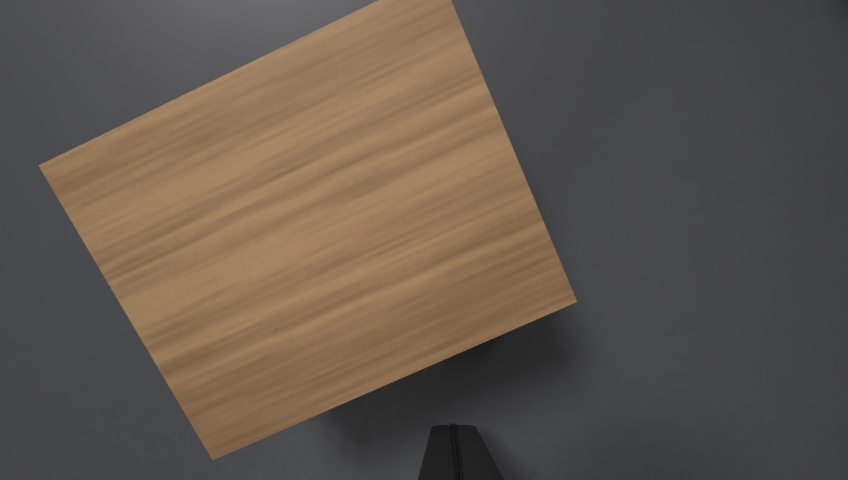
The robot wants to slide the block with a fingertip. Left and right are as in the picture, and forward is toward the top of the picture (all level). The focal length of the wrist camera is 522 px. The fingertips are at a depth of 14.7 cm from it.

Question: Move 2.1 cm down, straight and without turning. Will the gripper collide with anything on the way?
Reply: Yes
